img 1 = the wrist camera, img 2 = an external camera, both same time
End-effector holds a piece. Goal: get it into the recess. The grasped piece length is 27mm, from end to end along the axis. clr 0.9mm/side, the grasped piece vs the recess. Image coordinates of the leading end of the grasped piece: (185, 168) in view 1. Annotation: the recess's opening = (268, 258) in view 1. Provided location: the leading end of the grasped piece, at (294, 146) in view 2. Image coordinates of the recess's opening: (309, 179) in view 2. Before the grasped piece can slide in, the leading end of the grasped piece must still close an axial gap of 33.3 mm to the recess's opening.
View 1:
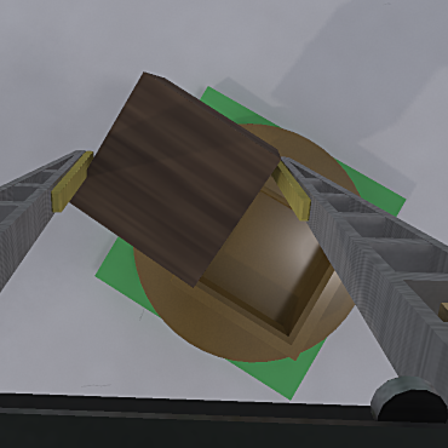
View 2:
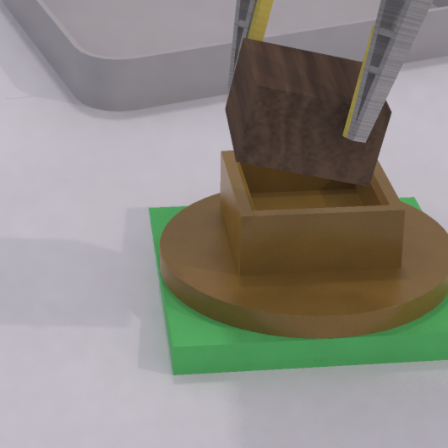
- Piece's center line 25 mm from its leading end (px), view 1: (170, 180)
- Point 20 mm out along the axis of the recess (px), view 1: (276, 268)
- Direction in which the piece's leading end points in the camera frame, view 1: [0.19, -0.11, 0.98]
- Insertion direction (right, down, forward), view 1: [0.06, 0.07, 1.00]
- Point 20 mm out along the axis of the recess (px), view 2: (311, 129)
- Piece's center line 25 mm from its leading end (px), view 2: (313, 78)
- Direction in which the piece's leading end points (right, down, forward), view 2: [-0.24, 0.89, 0.38]
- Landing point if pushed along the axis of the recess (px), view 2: (291, 236)
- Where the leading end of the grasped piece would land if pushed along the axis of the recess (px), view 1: (189, 171)

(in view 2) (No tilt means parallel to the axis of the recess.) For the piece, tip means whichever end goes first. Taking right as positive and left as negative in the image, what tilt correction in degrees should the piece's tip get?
13°

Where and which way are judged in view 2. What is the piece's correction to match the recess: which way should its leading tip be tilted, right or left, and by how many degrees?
Right, 13 degrees

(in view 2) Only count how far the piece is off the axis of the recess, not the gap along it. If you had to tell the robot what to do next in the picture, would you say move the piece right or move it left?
I'd say move it right.

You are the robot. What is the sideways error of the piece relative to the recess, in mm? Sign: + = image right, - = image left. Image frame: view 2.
-5.5 mm

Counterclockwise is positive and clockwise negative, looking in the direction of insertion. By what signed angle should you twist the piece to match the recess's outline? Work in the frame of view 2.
+2°

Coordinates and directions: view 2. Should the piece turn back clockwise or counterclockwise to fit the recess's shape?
counterclockwise

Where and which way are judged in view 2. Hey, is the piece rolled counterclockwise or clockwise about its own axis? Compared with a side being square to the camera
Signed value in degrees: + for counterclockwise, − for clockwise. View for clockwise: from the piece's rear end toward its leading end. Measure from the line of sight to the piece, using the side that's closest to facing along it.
13

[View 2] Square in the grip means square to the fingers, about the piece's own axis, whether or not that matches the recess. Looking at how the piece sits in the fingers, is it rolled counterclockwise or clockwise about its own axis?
Clockwise

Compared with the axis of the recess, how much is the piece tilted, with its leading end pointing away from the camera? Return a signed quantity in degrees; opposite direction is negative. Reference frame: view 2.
-1

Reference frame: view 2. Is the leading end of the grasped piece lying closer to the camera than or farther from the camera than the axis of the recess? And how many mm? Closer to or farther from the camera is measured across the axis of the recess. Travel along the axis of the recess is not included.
Closer, 48.3 mm

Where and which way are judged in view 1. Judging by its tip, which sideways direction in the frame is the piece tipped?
Right
